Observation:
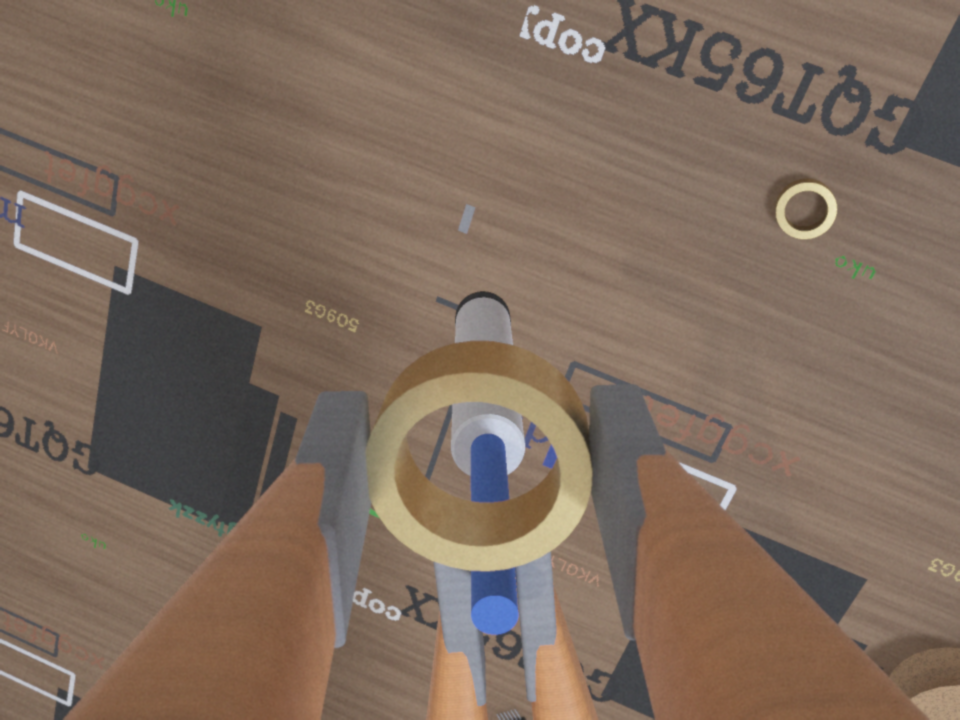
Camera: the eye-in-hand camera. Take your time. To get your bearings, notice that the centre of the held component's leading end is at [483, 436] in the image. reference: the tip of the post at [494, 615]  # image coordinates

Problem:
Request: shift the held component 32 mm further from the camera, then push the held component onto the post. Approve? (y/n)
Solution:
No. Tilt the held component's tail end 5° to the right, pivoting on its leading end. Then make that move, and guide it straight on.

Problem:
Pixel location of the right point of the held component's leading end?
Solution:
[589, 437]

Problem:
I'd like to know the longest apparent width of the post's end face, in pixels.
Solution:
47 px

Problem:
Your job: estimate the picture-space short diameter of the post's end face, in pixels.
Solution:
38 px

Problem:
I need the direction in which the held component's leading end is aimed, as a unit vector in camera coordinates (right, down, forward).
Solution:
[0.08, -0.40, 0.91]

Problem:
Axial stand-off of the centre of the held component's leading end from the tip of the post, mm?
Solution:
9 mm

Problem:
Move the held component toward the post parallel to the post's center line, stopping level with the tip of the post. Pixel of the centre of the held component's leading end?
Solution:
[482, 405]

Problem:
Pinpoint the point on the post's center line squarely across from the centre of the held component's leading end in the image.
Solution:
[496, 657]

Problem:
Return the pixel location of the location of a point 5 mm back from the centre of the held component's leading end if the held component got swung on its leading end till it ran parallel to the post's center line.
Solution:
[483, 457]
